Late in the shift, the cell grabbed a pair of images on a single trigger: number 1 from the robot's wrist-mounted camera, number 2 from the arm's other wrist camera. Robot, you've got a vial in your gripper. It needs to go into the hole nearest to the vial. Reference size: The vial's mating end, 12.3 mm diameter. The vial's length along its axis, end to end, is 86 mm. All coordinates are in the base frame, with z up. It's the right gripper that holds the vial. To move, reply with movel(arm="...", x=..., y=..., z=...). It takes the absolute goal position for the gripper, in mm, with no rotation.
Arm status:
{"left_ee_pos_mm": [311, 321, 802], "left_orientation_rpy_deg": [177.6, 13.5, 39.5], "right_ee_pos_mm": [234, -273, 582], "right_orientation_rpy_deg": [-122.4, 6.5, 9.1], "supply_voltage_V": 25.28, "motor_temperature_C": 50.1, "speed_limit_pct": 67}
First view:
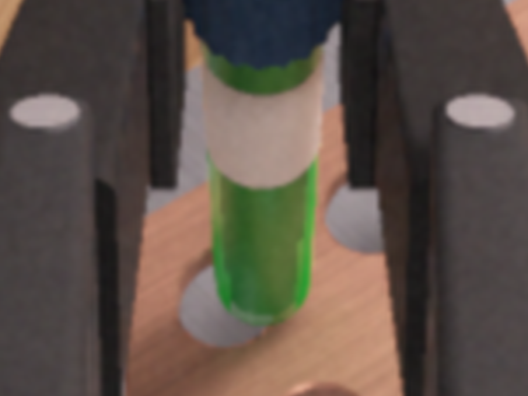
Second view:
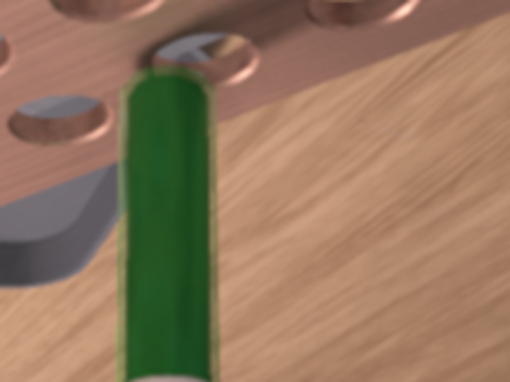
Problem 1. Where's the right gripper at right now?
[234, -273, 582]
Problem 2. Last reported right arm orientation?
[-122.4, 6.5, 9.1]
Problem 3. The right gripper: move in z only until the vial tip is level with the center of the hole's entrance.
movel(arm="right", x=234, y=-273, z=579)
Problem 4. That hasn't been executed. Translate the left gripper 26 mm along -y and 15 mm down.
movel(arm="left", x=311, y=295, z=787)
